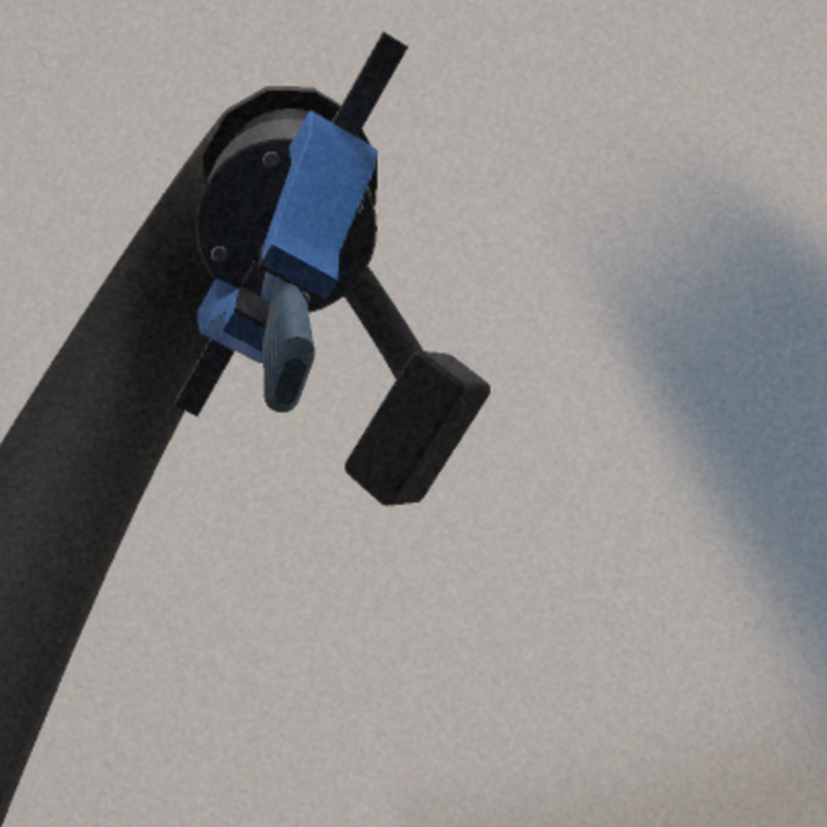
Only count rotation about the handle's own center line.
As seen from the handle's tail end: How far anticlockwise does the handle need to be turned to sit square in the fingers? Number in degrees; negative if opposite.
10
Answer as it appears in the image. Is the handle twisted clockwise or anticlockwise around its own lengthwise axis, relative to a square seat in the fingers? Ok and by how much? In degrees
10° anticlockwise
